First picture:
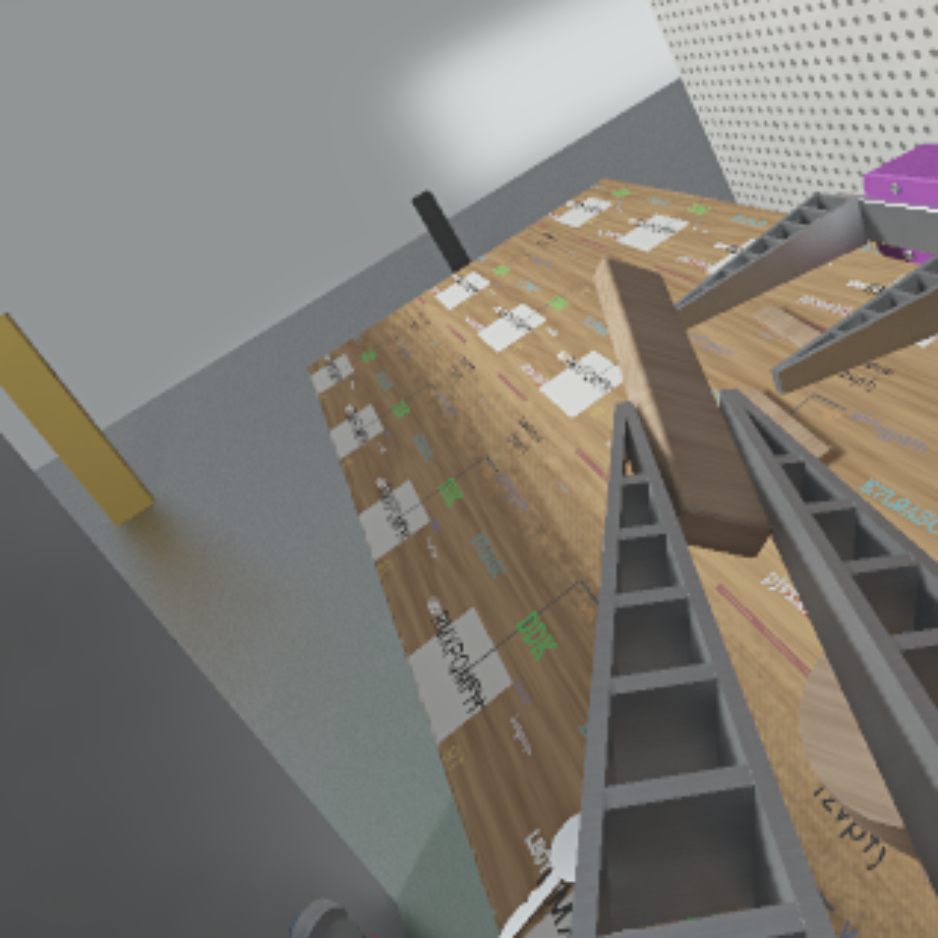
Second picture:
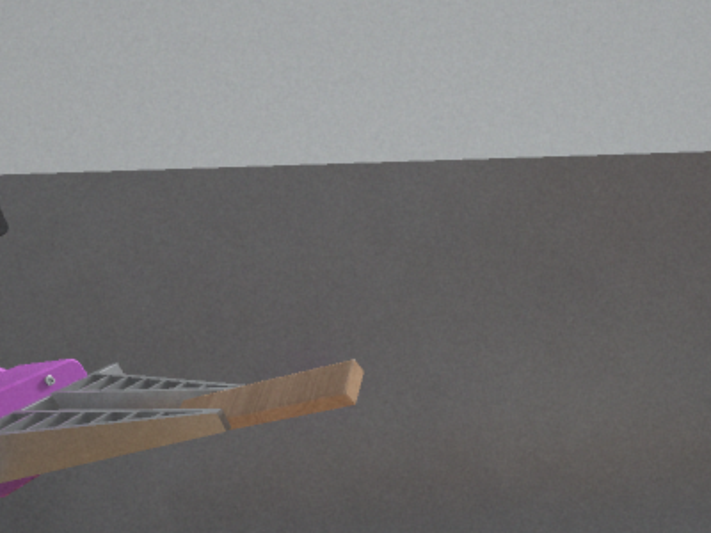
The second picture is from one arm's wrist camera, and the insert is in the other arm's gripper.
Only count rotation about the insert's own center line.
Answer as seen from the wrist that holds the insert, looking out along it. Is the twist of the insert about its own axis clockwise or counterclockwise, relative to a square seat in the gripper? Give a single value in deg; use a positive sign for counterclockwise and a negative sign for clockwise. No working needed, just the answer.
-25
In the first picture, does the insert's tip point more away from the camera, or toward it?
away
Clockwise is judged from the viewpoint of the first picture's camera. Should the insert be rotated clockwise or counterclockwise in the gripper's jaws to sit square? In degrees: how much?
counterclockwise, 25°
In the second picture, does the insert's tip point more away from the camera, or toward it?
toward
